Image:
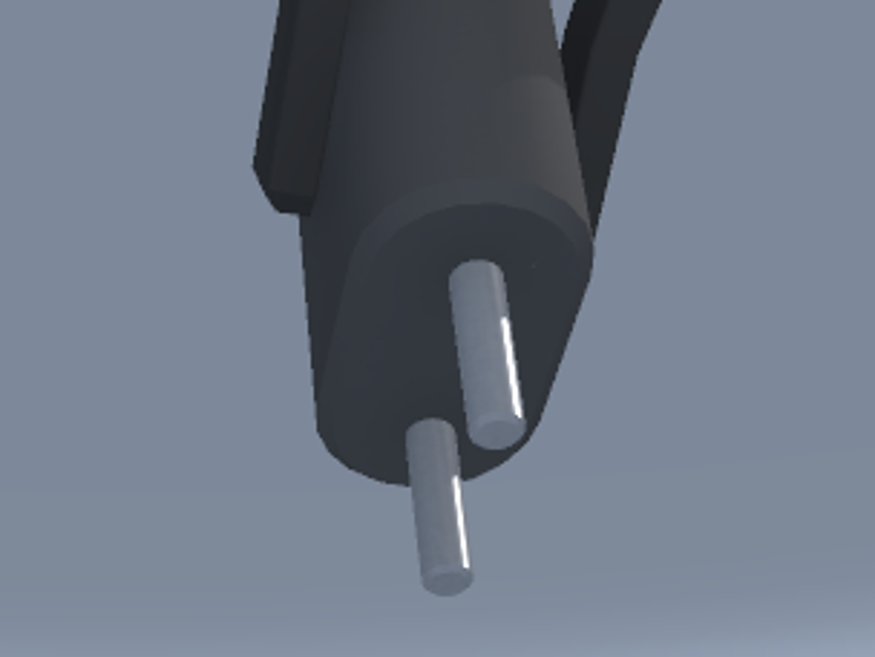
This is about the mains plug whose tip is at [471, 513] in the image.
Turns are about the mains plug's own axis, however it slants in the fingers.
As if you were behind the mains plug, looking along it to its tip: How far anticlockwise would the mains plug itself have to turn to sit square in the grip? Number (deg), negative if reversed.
6
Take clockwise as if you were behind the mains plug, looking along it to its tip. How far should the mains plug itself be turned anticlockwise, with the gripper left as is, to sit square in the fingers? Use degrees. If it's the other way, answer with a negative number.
6
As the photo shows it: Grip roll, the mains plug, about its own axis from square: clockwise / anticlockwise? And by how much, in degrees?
Anticlockwise, 6 degrees
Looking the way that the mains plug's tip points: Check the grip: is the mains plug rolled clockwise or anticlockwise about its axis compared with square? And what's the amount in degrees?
Clockwise, 6 degrees
